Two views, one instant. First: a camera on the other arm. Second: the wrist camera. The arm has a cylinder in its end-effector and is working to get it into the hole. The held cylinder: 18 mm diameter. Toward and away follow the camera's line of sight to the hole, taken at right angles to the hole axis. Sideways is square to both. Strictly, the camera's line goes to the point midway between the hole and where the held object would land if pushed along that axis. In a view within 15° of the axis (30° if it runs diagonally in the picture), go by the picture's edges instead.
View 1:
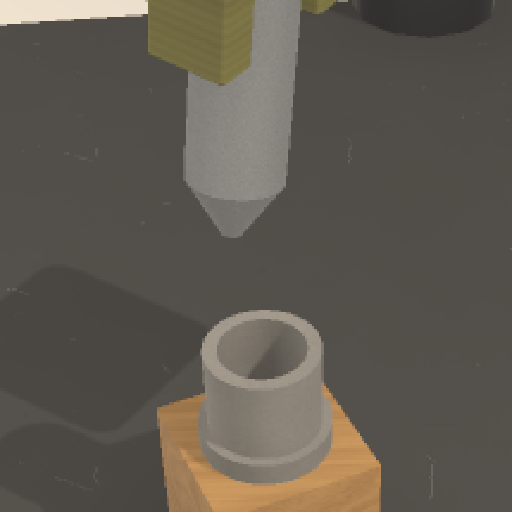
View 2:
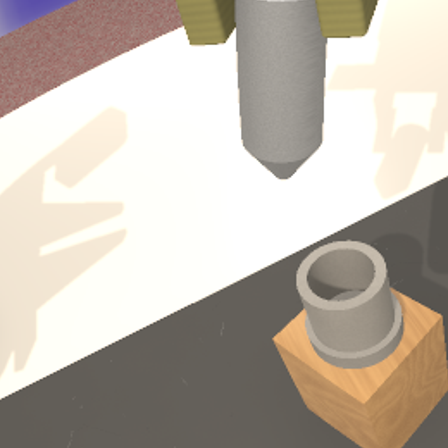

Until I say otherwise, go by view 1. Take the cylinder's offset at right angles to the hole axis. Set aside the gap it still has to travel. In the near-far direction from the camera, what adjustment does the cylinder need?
Move it farther from the camera.
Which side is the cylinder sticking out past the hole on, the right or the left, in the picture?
left
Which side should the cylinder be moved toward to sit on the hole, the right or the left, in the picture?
right
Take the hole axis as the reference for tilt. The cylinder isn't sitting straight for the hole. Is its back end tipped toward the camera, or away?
Away
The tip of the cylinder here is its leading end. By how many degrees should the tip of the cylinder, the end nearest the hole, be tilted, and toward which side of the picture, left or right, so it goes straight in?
6° to the right
